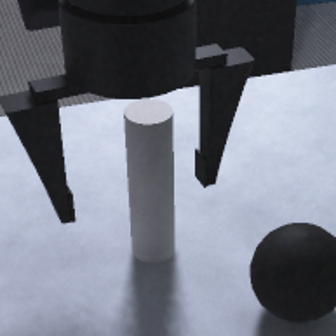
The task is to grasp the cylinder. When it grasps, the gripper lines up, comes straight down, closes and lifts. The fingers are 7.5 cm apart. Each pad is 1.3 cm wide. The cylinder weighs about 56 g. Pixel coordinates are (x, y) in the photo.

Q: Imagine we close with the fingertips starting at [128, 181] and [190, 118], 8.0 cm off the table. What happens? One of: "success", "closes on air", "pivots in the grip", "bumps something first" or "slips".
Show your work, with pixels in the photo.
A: Way in: clear.
The fingers overlap it by 2.2 cm from their tips.
Width at the pads: 2.7 cm
Once gripped, the pads press on it about 10° from head-on.
Weight: about 56 g
Center of mass: [151, 184], 0.9 cm horizontally from the middle of where it's gripped
The pads can hold that.
Answer: success
